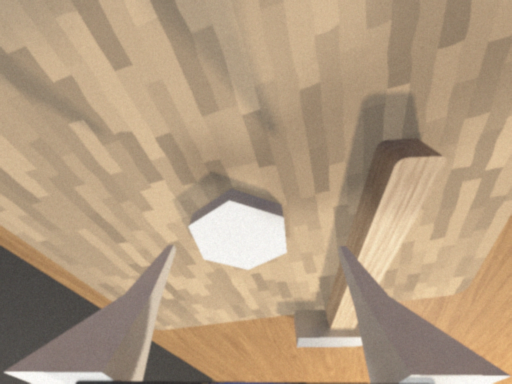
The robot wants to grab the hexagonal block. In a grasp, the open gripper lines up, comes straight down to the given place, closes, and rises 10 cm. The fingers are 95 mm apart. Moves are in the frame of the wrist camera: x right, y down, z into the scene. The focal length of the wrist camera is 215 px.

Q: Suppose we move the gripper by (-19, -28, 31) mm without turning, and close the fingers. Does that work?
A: No.

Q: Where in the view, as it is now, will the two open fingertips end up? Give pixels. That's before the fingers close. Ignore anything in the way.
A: (165, 198) and (296, 198)

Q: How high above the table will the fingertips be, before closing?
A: 5 mm
